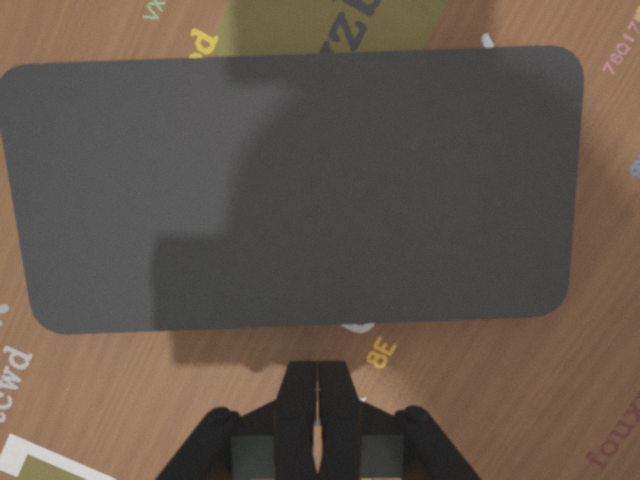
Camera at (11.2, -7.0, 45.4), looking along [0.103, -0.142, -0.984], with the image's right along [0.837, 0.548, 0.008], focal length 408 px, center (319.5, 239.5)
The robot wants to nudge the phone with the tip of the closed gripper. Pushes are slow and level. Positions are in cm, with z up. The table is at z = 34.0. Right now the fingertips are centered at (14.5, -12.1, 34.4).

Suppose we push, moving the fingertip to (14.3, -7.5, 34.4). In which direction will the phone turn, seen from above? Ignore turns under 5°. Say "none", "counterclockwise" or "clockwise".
counterclockwise

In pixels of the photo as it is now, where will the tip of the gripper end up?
(400, 243)
